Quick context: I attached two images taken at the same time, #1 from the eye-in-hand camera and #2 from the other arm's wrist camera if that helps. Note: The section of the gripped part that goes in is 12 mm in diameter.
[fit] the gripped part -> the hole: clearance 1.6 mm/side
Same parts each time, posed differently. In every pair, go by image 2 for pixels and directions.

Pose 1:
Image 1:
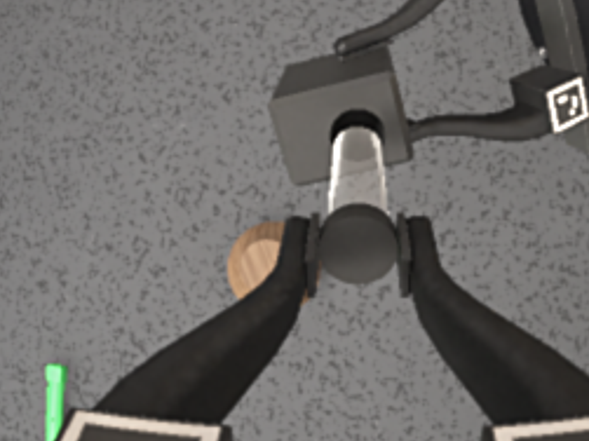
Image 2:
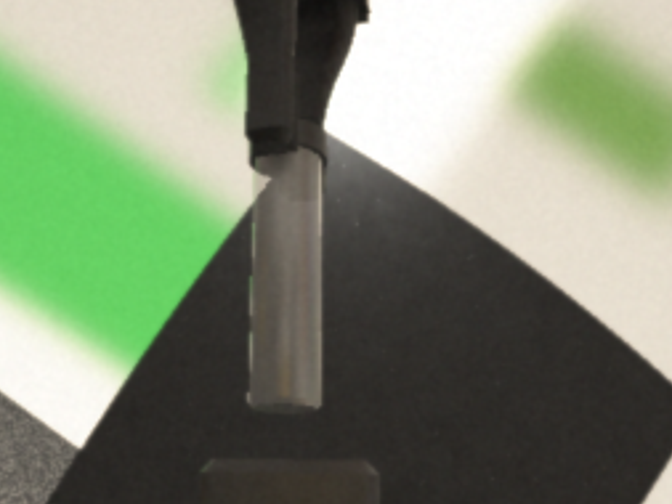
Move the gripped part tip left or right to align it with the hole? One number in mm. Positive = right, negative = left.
0.0
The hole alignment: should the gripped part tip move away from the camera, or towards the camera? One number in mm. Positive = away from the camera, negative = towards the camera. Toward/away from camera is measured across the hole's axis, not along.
0.0
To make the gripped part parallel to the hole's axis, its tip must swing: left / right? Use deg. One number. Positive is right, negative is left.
0
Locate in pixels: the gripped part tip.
[284, 408]
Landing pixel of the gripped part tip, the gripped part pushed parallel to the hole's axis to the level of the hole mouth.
[283, 465]

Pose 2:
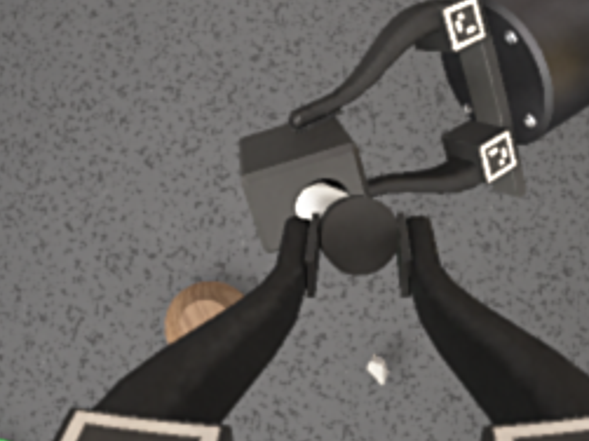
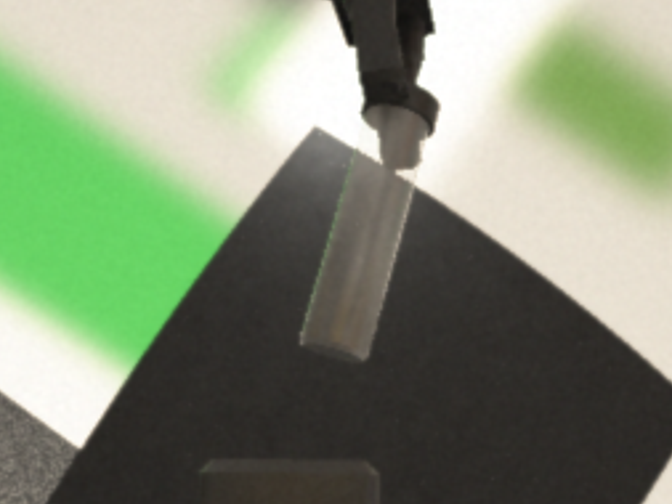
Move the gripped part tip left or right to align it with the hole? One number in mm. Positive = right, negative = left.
-8.0
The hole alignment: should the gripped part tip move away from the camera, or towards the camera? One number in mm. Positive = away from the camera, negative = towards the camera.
-2.4
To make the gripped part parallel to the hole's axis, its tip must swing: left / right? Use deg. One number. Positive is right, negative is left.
15
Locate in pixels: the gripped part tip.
[332, 352]
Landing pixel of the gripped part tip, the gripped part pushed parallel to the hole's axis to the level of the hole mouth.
[331, 466]

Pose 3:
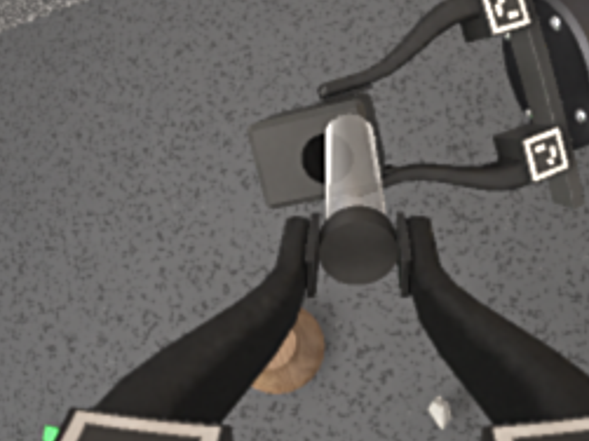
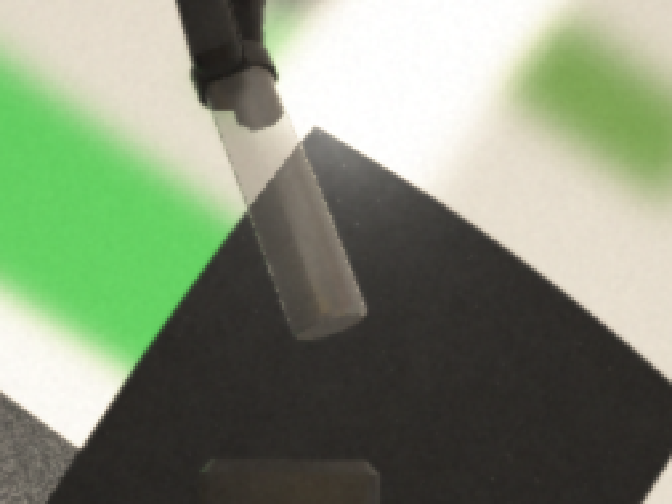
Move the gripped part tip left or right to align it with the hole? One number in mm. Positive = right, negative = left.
-7.2
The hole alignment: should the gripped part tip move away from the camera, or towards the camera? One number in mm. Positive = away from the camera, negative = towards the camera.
10.8
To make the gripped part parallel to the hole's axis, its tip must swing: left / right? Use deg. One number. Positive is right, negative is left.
-19
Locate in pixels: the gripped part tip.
[330, 327]
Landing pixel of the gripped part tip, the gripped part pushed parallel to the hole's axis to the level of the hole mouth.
[329, 460]

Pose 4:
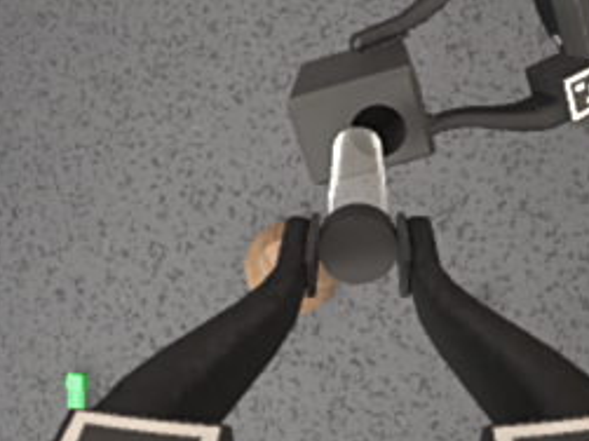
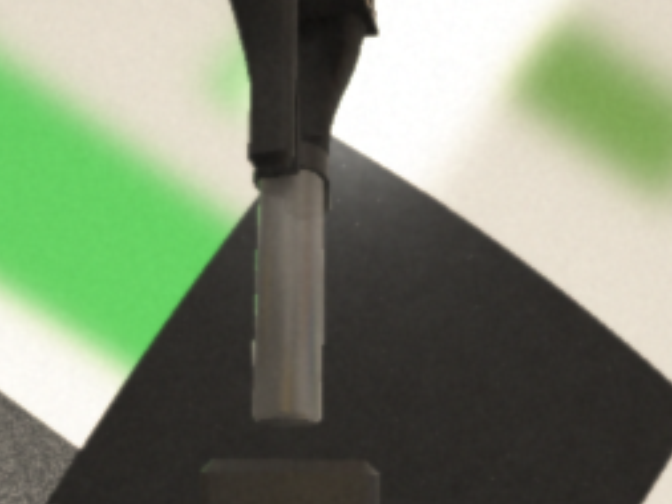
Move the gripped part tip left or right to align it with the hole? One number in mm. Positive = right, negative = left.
-0.3
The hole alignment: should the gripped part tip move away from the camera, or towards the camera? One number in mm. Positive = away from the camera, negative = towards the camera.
-5.7
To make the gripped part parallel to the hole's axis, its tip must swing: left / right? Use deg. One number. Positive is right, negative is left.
0
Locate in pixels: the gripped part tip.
[286, 422]
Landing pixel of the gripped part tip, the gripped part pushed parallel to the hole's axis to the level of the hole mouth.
[285, 467]
